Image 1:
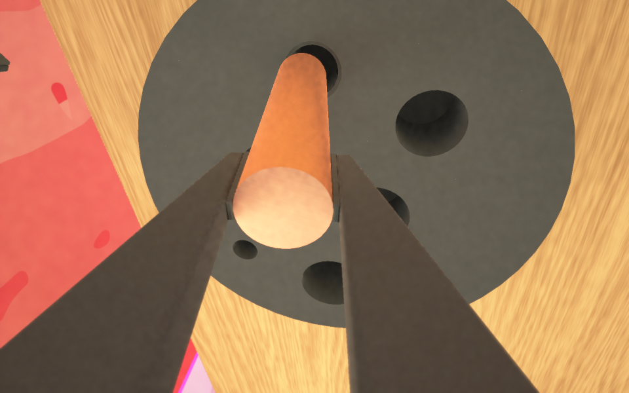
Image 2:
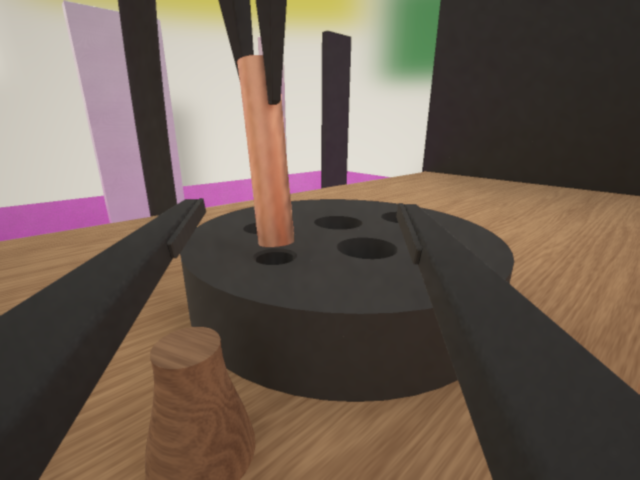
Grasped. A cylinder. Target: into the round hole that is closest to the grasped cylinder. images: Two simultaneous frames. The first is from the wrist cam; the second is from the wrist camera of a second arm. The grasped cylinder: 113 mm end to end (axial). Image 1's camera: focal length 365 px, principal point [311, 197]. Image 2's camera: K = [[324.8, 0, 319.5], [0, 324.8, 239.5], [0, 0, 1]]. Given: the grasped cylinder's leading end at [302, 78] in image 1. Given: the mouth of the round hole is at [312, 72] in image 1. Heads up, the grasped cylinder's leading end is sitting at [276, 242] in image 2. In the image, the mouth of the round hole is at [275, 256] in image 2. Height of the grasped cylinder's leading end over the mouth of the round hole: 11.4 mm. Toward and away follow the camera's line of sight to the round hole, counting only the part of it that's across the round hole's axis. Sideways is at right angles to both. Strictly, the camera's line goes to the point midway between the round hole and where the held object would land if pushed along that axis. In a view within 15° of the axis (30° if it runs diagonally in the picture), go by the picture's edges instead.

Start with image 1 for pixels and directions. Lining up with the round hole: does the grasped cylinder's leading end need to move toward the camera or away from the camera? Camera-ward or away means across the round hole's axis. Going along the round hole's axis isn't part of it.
Toward
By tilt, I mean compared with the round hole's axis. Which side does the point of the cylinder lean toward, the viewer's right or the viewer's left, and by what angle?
The viewer's left, 7°
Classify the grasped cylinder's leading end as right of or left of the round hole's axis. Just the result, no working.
Left
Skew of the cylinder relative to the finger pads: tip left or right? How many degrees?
0°
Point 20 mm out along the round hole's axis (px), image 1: [305, 83]
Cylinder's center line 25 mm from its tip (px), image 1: [299, 94]
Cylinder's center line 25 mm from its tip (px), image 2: [273, 206]
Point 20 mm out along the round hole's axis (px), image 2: [273, 229]
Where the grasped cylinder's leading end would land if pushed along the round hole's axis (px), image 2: [277, 257]
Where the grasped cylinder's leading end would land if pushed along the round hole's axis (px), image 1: [305, 72]
